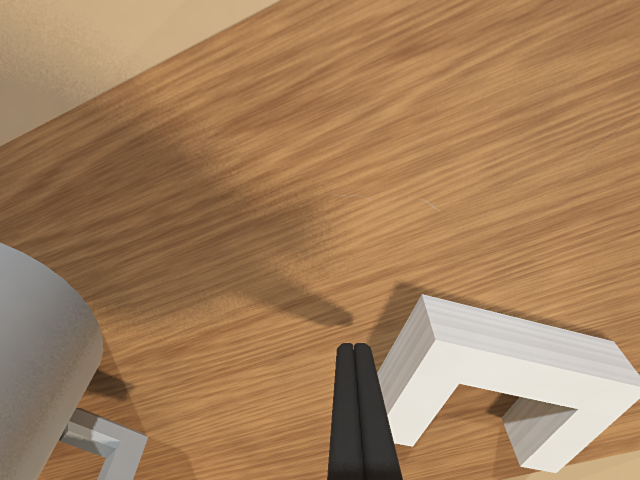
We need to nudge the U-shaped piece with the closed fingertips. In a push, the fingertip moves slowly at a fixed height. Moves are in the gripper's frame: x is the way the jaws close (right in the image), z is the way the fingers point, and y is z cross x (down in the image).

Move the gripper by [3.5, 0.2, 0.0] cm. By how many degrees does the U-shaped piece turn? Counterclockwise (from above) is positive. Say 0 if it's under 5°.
-8

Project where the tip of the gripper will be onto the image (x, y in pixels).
[452, 352]

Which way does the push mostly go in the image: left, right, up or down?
right
